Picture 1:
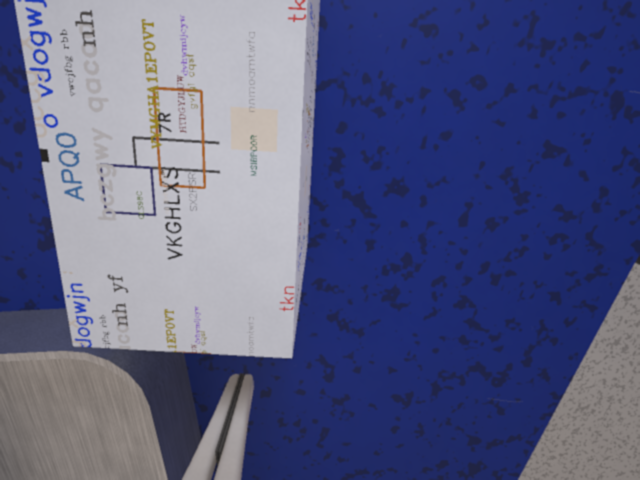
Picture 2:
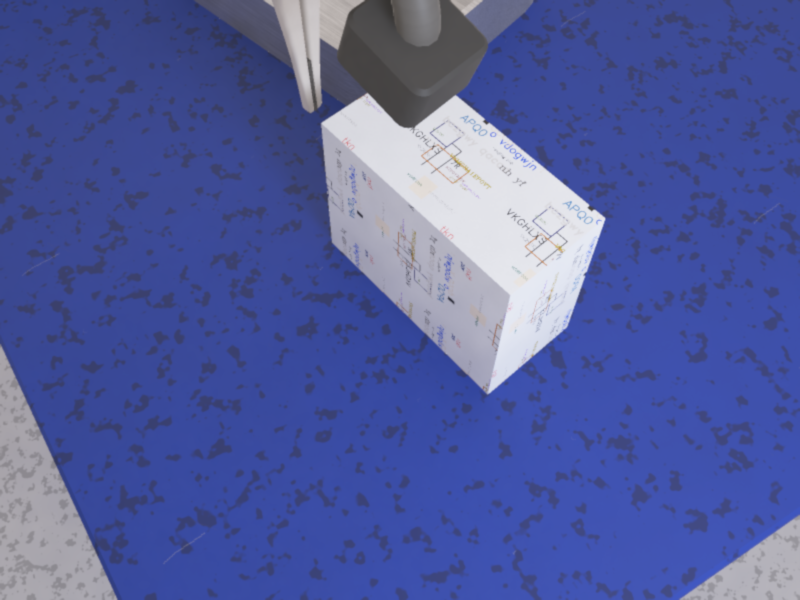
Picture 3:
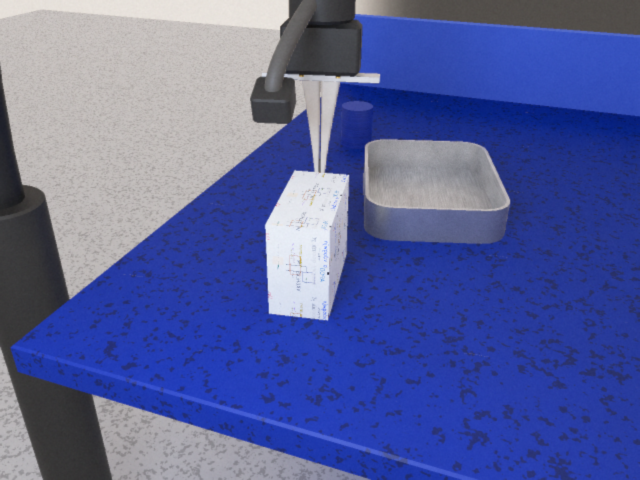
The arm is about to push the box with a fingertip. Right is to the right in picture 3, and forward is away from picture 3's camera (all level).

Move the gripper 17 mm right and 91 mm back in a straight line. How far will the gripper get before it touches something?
About 31 mm
